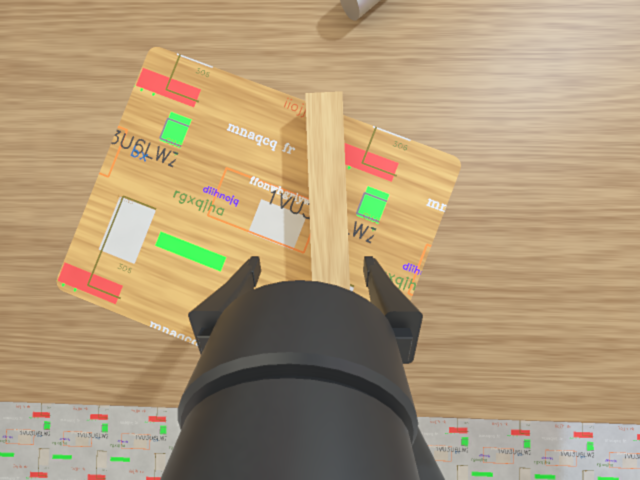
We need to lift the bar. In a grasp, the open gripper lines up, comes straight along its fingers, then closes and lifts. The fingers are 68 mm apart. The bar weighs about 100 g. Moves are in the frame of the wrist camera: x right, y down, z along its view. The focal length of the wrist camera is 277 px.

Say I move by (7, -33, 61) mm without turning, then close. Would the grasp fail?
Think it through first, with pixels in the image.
Open fingertips: (283, 220) and (360, 220)
Their height above the table: 14 mm
Way in: clear.
The fingers overlap it by 17 mm from their tips.
Width at the pads: 30 mm
Once gripped, the pads press on it head-on.
Weight: about 100 g
Center of mass: (328, 213)
The pads can hold that.
Answer: No.

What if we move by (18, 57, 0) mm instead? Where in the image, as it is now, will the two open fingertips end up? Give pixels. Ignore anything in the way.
(288, 349) and (391, 349)

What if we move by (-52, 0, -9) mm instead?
(176, 265) and (283, 264)

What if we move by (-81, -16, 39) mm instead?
(170, 240) and (254, 240)
